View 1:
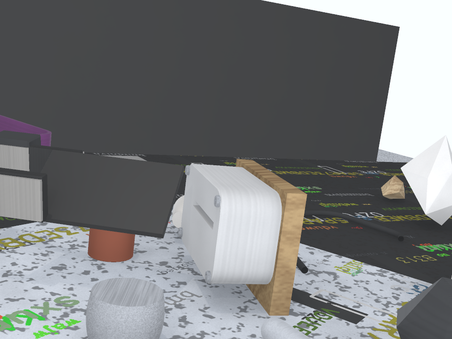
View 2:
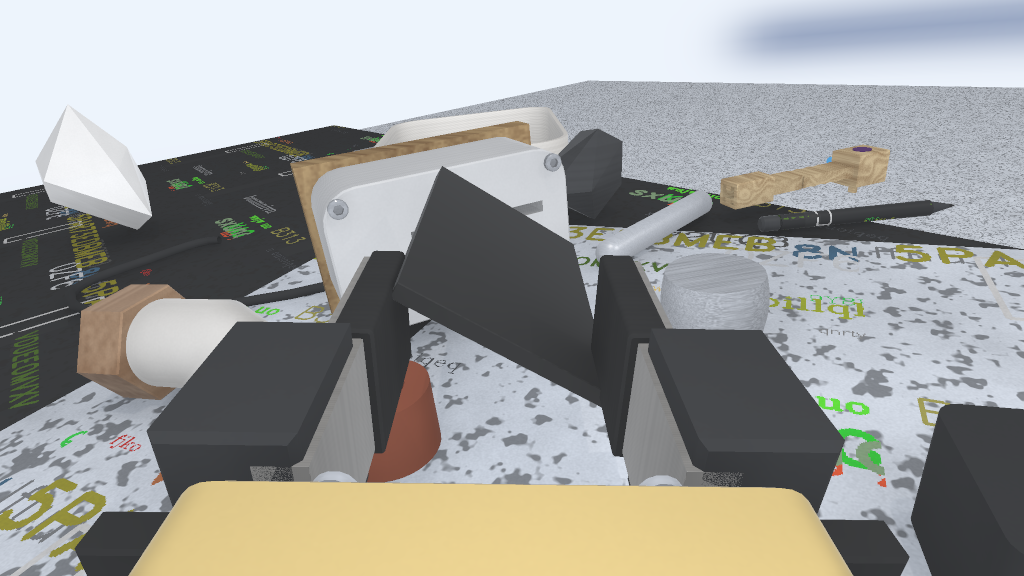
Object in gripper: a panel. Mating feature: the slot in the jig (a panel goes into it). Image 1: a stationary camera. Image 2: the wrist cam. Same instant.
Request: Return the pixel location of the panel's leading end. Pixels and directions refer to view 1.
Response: (174, 200)
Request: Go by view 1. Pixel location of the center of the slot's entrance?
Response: (202, 213)
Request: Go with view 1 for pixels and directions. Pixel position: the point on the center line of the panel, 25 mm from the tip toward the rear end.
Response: (129, 194)
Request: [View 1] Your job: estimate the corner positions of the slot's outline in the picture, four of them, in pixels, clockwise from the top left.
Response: (193, 198), (213, 222), (212, 230), (192, 205)
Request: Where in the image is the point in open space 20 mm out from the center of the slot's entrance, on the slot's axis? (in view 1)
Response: (167, 211)
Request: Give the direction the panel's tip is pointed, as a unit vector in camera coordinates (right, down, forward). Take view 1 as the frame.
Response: [0.98, 0.12, -0.13]
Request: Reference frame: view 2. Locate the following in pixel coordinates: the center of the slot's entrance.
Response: (480, 221)
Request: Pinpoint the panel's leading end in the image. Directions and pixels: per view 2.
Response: (506, 210)
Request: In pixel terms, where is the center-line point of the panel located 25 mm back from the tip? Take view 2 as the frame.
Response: (506, 241)
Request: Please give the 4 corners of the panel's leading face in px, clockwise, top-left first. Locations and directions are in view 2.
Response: (442, 165), (573, 243), (566, 252), (436, 175)
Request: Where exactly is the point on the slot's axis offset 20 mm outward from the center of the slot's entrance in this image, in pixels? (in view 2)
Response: (503, 237)
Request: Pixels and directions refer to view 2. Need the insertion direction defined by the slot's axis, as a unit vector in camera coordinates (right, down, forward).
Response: [-0.41, -0.35, 0.84]
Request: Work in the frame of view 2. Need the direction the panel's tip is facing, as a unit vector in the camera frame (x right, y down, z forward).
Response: [-0.01, -0.46, 0.89]
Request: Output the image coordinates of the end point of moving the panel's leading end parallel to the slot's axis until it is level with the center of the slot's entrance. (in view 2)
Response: (485, 198)
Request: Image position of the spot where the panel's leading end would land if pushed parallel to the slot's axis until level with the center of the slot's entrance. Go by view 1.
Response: (205, 202)
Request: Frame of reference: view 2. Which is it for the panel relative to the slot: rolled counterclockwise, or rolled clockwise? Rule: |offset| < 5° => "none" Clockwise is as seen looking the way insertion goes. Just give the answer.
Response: clockwise
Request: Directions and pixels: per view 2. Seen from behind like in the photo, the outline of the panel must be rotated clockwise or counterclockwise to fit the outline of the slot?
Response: counterclockwise
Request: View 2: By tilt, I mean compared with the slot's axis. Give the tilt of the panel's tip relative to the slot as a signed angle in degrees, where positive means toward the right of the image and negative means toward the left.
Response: +24°
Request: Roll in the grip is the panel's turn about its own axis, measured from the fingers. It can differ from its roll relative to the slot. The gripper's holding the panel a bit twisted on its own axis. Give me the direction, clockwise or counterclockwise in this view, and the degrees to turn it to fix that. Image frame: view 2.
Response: Counterclockwise, 31°
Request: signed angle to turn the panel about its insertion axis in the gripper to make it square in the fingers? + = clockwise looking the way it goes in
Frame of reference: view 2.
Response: -31°
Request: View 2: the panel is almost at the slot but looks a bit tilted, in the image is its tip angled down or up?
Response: its tip is angled up.
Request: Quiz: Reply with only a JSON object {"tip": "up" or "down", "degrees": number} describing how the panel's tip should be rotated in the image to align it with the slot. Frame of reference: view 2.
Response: {"tip": "down", "degrees": 4}
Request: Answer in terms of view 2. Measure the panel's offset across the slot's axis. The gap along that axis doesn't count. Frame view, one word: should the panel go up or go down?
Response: down
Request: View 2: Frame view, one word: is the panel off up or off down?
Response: up
